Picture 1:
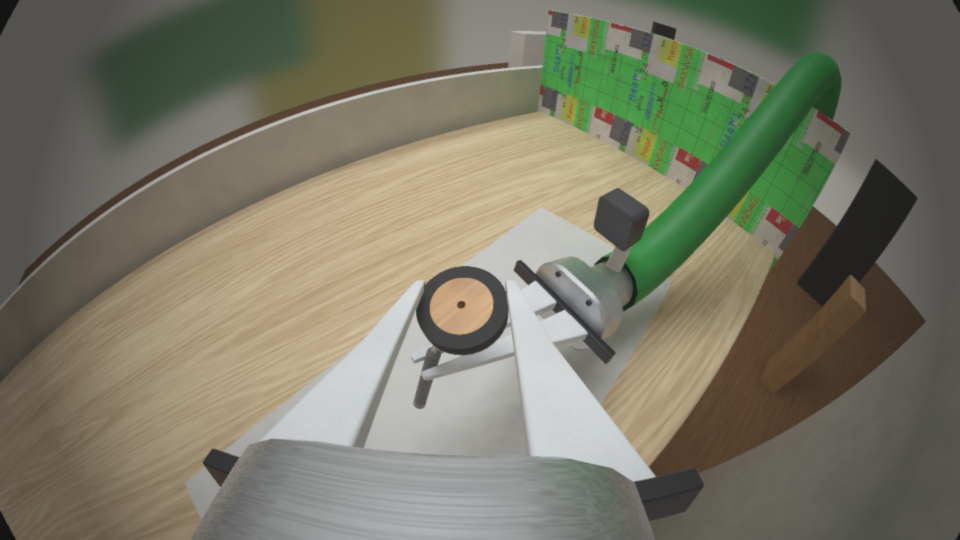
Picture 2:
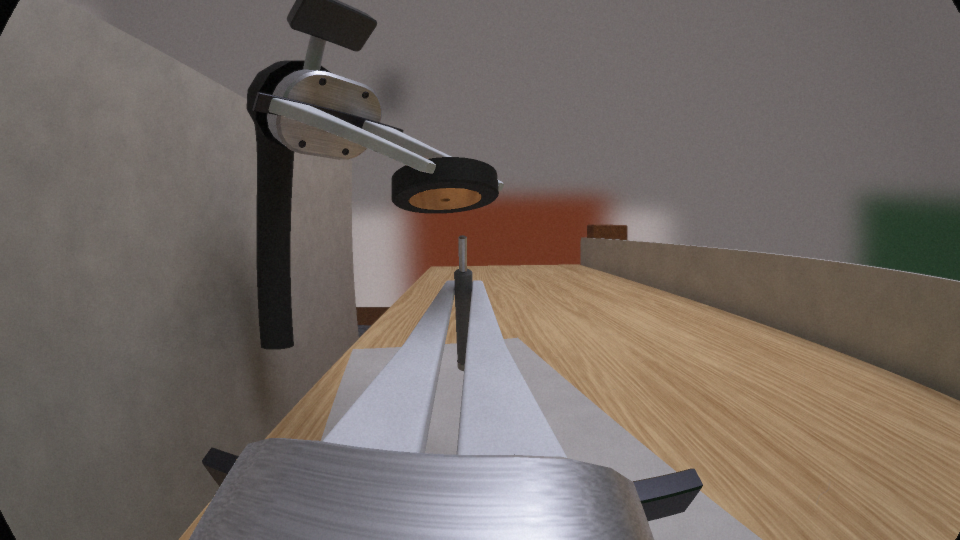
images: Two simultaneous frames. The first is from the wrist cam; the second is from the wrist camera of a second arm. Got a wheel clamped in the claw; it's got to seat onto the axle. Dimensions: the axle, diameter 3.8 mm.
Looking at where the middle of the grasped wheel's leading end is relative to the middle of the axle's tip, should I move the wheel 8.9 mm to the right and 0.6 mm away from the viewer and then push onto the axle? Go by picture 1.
Not yet. That move goes the wrong way. Tilt the wheel's back end 17° to the right and 25° away from the viewer, pivoting on its leading end. Shift the wheel 8.9 mm to the left and 0.6 mm away from the viewer. Then push it straight on.
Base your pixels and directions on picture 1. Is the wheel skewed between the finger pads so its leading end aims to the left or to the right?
right
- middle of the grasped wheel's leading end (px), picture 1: [464, 313]
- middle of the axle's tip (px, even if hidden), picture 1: [440, 331]
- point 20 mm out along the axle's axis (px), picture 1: [448, 304]
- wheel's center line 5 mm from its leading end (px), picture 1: [462, 309]
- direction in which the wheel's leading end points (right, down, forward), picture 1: [0.09, 0.55, 0.83]
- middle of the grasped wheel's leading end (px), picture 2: [445, 200]
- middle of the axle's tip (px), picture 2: [462, 236]
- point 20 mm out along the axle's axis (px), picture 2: [462, 192]
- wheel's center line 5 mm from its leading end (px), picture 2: [444, 188]
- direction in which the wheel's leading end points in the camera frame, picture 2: [0.07, 0.99, -0.08]
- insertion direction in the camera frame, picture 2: [-0.01, 0.90, 0.43]
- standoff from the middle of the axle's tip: 18.0 mm
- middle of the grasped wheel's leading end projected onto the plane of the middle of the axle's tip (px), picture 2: [446, 240]
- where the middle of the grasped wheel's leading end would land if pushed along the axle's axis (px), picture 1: [455, 337]
